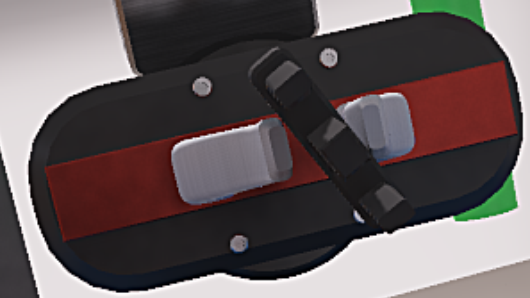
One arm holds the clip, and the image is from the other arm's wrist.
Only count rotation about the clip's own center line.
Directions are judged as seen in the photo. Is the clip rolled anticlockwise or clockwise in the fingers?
Anticlockwise
